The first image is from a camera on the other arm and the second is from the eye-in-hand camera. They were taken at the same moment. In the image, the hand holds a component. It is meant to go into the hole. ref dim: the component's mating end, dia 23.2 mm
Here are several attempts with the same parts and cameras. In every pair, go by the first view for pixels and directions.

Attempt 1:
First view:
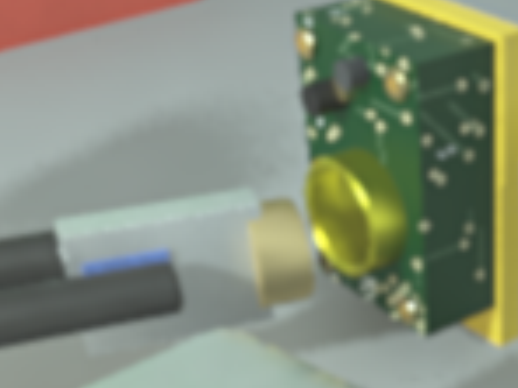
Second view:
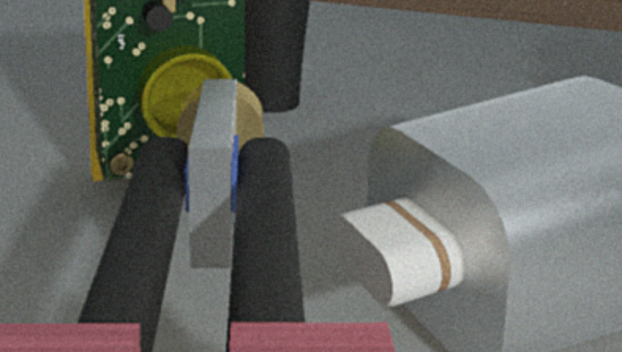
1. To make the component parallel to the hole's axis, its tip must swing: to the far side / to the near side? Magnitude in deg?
16° to the far side

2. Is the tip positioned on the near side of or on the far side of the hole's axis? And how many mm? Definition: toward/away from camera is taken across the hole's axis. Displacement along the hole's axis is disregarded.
5.0 mm to the near side

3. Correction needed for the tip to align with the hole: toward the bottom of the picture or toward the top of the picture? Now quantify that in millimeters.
3.1 mm up

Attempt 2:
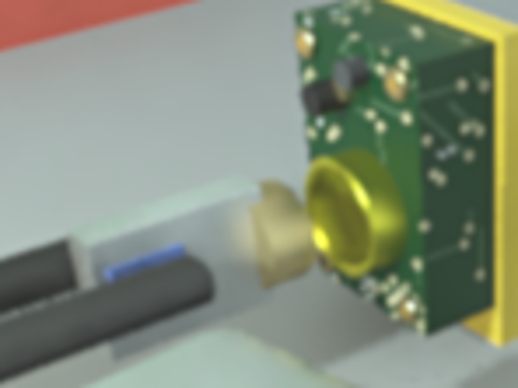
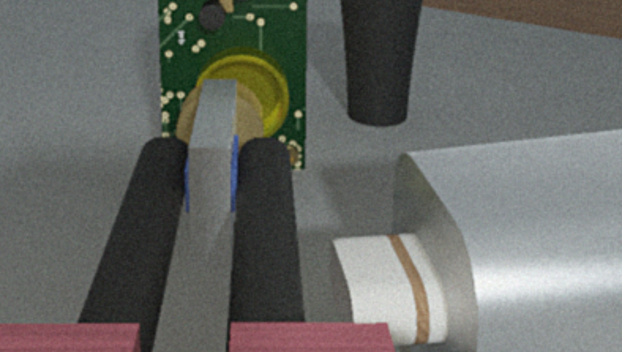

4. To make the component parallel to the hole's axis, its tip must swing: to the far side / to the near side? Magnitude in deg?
0°

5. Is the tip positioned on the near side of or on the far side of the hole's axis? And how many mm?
4.8 mm to the far side

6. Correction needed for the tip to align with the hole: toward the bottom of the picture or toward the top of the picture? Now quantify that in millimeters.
2.1 mm down

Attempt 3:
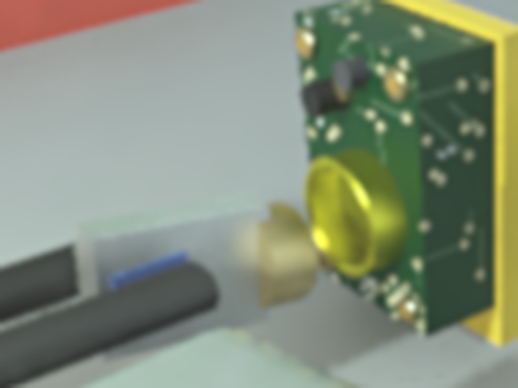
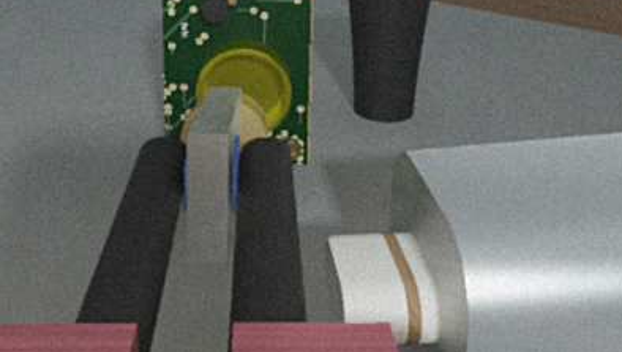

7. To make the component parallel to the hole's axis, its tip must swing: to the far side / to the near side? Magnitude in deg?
3° to the near side

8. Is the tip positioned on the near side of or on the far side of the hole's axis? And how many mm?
6.4 mm to the far side

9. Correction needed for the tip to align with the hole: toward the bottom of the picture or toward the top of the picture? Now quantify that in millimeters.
3.1 mm up
